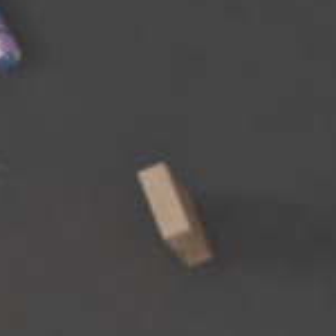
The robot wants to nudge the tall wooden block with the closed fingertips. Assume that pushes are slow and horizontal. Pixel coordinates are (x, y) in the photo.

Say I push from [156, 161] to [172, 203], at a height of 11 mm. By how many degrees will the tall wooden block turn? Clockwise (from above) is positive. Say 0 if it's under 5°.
0
